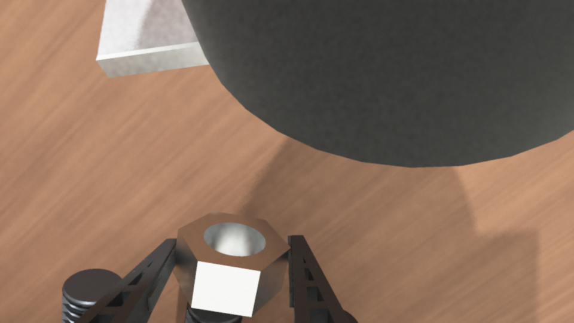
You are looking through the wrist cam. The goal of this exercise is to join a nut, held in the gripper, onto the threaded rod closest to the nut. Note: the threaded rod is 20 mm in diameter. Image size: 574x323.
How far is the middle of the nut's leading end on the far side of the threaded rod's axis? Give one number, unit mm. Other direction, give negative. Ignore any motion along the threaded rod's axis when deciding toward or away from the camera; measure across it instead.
0.6

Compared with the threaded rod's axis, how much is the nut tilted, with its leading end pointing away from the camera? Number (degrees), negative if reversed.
0

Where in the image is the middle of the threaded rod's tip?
x=216, y=303

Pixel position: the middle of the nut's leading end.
x=227, y=281

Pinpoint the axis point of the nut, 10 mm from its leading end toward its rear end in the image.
x=231, y=256

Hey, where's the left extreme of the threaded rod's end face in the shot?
x=189, y=300

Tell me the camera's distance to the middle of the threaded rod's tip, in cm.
17.4 cm

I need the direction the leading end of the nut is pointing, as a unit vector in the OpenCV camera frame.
[-0.19, 0.91, 0.36]

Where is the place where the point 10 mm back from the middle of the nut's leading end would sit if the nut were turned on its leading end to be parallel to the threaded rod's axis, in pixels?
x=231, y=256

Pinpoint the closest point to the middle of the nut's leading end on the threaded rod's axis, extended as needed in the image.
x=219, y=281
